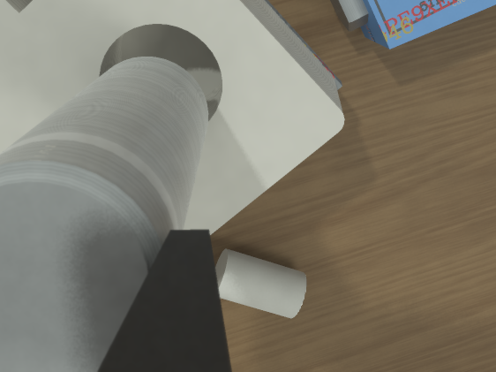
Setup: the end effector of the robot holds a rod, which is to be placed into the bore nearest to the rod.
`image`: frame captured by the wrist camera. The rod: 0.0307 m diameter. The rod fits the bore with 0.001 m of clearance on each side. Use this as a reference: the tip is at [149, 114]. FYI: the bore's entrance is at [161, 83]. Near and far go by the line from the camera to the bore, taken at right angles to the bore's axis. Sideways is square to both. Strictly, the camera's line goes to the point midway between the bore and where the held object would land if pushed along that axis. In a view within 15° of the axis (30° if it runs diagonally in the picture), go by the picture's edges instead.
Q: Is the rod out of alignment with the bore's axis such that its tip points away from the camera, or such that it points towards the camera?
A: away
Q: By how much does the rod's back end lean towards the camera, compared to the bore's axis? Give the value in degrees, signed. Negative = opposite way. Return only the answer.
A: +9.3
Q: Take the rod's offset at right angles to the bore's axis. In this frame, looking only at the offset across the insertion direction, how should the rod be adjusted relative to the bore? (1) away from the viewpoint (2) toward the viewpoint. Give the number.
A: 2
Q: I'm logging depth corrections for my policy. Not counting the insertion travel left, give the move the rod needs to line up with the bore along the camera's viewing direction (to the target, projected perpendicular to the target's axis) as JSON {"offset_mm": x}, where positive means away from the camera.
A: {"offset_mm": -6.2}
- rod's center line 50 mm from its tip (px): [113, 170]
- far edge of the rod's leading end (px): [128, 159]
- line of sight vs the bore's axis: 20.9 degrees
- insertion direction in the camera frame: [-0.01, -0.36, 0.93]
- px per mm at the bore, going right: 3.8
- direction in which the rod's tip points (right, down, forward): [-0.05, -0.20, 0.98]
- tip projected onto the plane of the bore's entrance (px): [153, 104]
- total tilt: 9.5 degrees
